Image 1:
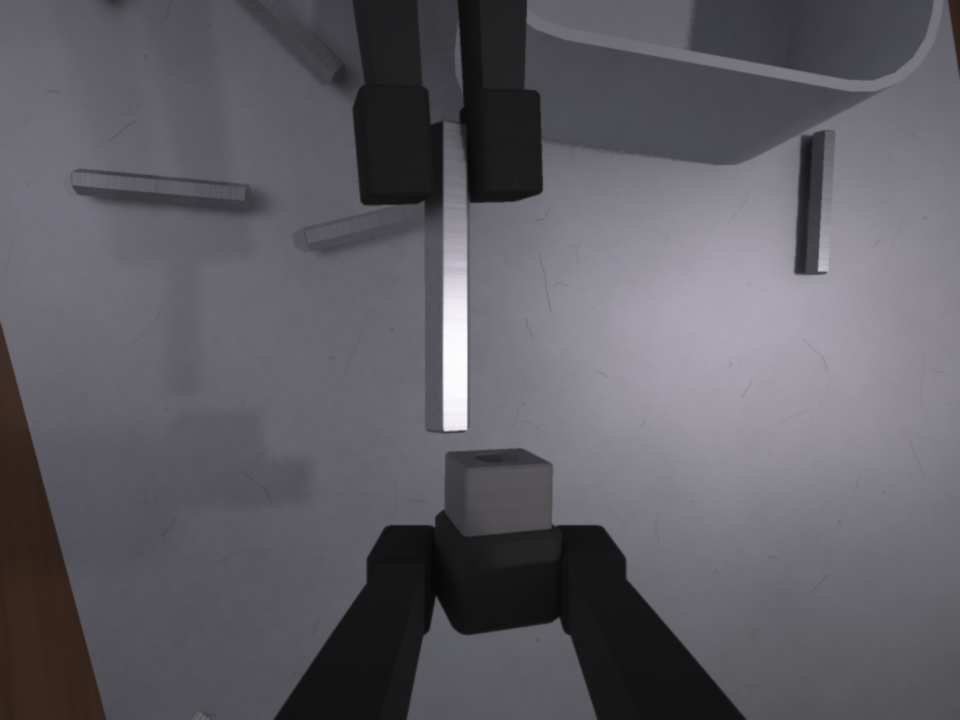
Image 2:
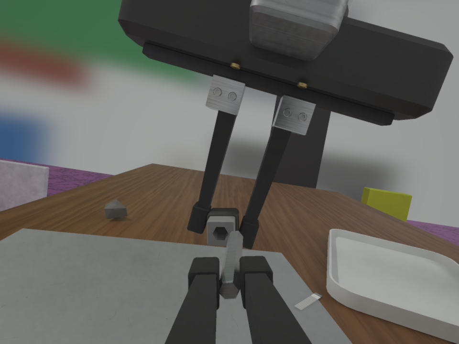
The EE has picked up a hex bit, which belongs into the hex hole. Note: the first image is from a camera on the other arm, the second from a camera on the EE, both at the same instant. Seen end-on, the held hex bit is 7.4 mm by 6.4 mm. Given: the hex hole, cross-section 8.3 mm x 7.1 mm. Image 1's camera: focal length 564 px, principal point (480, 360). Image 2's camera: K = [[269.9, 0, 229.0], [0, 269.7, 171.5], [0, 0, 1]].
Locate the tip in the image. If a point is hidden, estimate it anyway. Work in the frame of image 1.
(447, 430)

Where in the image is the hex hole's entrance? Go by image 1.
(496, 457)

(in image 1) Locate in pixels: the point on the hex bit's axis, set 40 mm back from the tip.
(447, 169)

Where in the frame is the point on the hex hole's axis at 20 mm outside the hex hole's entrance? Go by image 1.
(498, 329)

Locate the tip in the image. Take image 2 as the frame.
(235, 236)

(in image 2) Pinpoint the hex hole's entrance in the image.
(220, 233)

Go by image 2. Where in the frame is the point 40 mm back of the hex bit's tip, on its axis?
(230, 280)

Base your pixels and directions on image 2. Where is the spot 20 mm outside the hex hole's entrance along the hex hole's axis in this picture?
(215, 248)

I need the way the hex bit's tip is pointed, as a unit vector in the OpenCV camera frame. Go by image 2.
[0.07, -0.14, 0.99]

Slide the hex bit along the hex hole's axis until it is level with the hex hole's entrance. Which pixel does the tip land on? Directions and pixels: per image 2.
(236, 233)

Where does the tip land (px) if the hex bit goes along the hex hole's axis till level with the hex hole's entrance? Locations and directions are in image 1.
(447, 459)

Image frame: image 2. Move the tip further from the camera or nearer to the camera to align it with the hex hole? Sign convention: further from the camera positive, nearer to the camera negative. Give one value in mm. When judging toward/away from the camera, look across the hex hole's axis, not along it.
1.8

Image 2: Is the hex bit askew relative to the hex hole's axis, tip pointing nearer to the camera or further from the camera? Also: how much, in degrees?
Nearer, 2.1°

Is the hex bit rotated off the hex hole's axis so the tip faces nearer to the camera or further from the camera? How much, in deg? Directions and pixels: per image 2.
Nearer, 2.1°

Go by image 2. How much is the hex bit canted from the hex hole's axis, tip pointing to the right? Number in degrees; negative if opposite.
-0.6

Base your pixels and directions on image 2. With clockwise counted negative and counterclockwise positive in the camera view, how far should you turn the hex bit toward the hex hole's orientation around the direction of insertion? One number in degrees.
-6.7°

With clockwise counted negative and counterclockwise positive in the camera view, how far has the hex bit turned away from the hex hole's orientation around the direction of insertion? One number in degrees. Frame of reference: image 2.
+6.7°

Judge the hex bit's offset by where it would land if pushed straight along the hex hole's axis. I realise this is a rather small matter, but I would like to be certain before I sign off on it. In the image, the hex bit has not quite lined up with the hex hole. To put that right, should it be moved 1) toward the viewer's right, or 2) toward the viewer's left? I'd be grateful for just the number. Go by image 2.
2

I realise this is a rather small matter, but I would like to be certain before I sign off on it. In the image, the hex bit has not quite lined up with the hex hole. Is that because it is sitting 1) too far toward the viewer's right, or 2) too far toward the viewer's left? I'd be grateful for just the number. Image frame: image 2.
1
